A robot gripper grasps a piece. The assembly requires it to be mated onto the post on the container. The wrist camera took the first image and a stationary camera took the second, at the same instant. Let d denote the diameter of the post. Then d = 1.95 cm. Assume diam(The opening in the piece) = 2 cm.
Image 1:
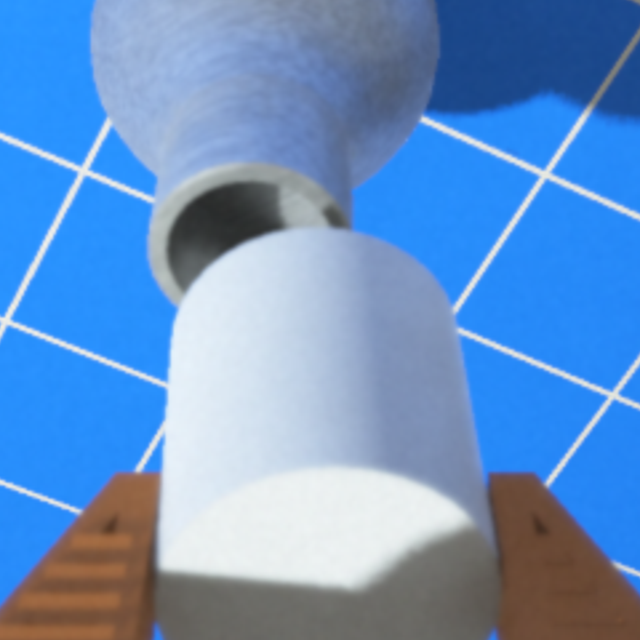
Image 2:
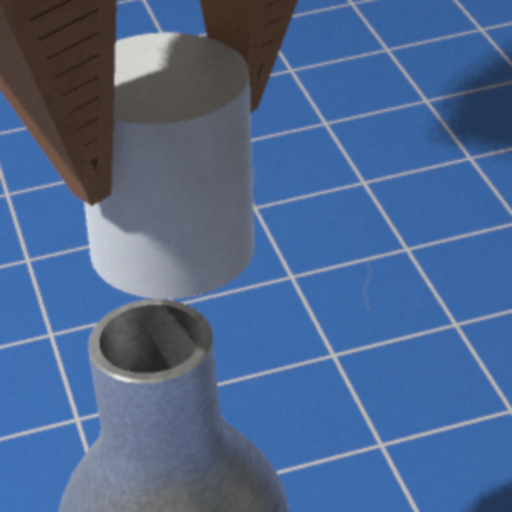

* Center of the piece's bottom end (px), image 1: (315,346)
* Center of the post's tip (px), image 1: (250,253)
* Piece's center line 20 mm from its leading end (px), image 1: (323,504)
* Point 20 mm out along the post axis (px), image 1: (241,386)
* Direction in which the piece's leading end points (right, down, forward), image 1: [-0.04, -0.48, 0.88]
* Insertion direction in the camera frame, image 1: [0.00, -0.48, 0.88]
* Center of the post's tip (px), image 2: (150,338)
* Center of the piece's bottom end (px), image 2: (172,248)
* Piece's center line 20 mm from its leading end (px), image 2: (164,137)
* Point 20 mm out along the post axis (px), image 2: (137,236)
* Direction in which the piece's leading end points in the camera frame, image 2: [0.05, 0.80, 0.60]
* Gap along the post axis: 14.2 mm
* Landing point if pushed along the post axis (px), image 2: (180,319)
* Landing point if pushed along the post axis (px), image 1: (316,254)
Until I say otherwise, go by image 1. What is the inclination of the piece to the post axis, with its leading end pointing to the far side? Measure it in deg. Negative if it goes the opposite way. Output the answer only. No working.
0
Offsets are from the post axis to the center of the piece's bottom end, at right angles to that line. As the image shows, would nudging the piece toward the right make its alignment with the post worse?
Yes
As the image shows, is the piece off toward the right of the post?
Yes
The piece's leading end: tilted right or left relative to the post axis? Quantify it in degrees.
2° left
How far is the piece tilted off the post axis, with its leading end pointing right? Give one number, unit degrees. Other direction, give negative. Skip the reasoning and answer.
-2
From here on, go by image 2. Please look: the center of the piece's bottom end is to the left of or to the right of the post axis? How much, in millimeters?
5.0 mm right
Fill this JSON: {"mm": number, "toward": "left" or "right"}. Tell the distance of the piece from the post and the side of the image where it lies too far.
{"mm": 5.0, "toward": "right"}
